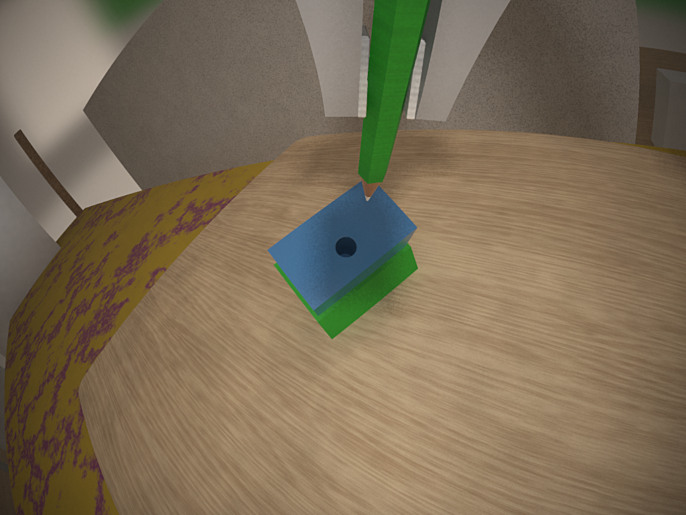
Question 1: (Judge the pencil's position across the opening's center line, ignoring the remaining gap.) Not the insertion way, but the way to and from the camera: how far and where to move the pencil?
8.9 mm closer to the camera

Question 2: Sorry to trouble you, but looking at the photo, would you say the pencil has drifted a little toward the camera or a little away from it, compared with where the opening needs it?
away

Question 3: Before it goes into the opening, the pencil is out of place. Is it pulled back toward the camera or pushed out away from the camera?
Pushed out

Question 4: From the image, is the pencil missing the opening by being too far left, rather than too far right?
No

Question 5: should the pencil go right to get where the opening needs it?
no
